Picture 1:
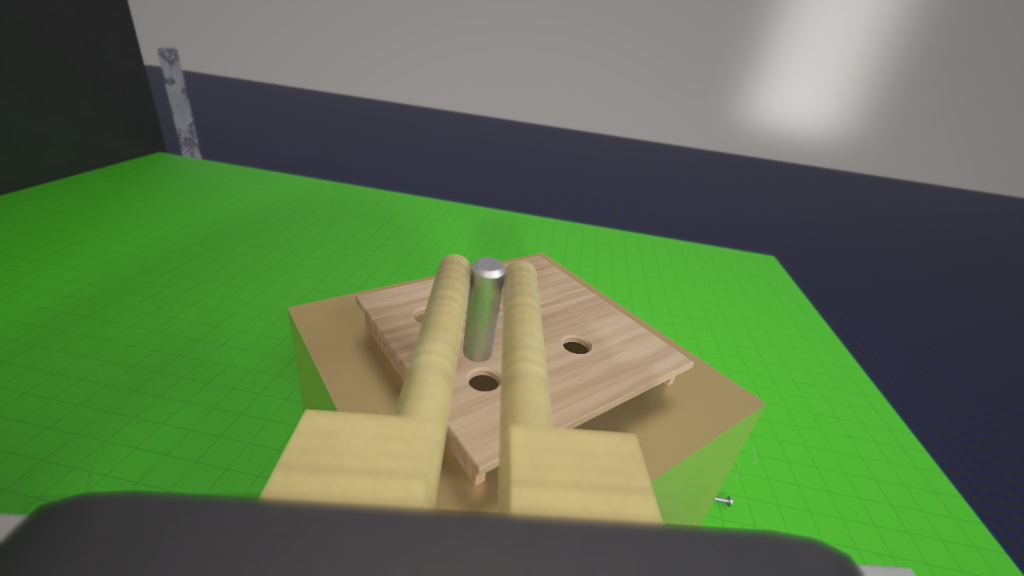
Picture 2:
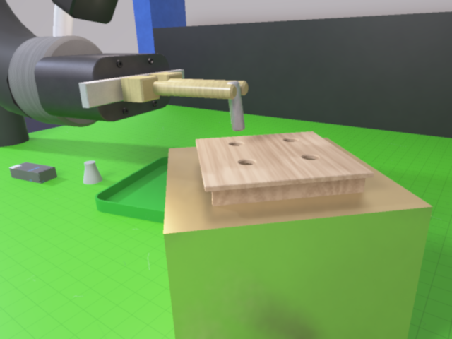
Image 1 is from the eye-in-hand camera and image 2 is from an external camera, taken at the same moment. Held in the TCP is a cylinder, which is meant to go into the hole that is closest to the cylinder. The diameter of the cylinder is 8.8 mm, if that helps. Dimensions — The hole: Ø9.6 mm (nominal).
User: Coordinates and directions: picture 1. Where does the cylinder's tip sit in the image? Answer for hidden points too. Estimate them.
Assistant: (477, 354)
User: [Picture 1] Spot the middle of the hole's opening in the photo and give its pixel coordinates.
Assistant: (484, 379)
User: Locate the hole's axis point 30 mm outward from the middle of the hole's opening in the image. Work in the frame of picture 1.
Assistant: (493, 295)
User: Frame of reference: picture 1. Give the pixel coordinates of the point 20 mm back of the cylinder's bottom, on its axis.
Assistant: (484, 301)
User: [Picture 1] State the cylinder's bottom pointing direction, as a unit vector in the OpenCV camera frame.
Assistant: [-0.14, 0.80, 0.59]
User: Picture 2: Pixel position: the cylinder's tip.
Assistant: (238, 130)
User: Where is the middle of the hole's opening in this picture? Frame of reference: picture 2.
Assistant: (236, 143)
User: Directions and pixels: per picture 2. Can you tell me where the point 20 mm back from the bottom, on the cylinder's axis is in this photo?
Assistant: (235, 100)
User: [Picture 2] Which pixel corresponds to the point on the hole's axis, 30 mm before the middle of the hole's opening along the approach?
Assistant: (235, 99)
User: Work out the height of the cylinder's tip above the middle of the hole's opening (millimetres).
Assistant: 8.8
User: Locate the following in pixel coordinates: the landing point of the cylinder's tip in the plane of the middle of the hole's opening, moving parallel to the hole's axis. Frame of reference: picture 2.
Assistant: (239, 142)
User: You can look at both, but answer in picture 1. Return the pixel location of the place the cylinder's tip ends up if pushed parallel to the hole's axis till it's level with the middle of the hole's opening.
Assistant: (475, 376)
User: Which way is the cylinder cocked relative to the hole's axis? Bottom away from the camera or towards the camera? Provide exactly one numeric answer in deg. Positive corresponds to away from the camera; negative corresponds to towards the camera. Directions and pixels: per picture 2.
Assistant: -1.3
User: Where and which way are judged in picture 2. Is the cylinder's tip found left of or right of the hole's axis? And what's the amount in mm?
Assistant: 1.9 mm right
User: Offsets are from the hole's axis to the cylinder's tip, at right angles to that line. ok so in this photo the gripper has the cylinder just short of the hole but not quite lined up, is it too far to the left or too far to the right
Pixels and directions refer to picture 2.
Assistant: too far to the right
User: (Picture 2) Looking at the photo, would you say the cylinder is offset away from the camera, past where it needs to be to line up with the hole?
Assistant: Yes
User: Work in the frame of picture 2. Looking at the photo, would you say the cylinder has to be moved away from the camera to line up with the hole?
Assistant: No
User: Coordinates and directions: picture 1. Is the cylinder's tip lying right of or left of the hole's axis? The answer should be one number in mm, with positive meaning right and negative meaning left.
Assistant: -2.8
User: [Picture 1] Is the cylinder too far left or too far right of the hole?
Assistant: left
